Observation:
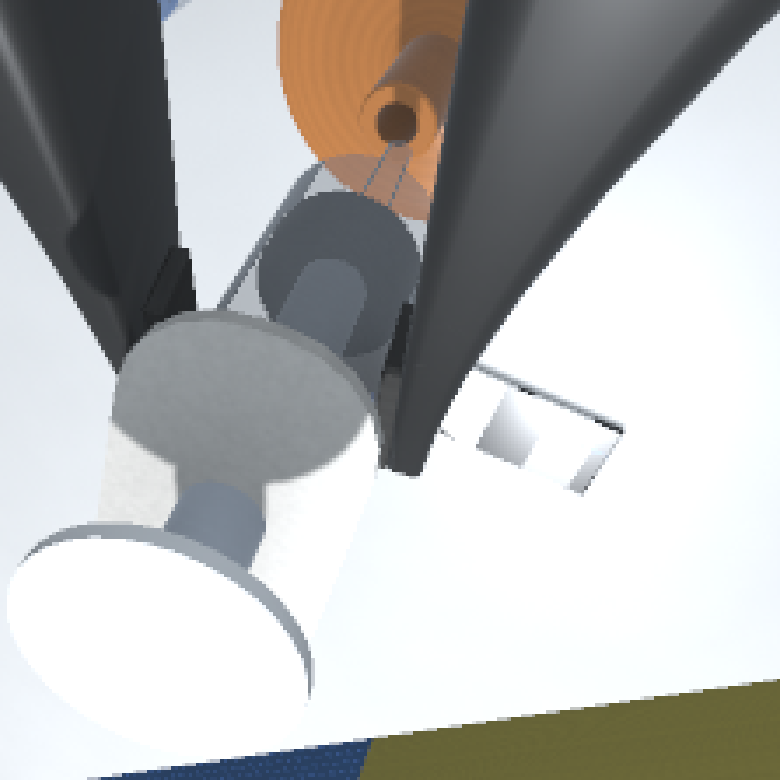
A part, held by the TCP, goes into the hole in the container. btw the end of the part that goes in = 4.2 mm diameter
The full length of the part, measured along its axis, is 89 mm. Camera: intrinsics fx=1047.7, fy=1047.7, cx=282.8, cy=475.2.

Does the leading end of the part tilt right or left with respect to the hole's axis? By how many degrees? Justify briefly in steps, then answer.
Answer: Leading end at (399, 151)
50 mm back along its center line: (299, 356)
If it were straight, that would be at (270, 349)
The difference has a component of 29.3 px right
At about 9.78 px/mm, that's 29.3 / 9.78 = 3.0 mm
Its rear end leans asin(3.0 / 50) = 3° that way, so its leading end points left
Final answer: left, 3°
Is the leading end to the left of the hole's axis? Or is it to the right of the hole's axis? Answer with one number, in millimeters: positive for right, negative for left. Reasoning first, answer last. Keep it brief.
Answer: Leading end at (399, 151), hole at (396, 124)
Gap along the axis ≈ 2.7 mm
Pushed straight in, it lands at (404, 144)
Its miss has a component of 8.9 px right
Scale that way ≈ 7.31 px/mm
Offset = 8.9 / 7.31 = 1.2 mm
Final answer: 1.2
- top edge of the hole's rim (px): (398, 102)
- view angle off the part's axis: 25°
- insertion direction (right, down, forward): [0.33, -0.61, 0.72]
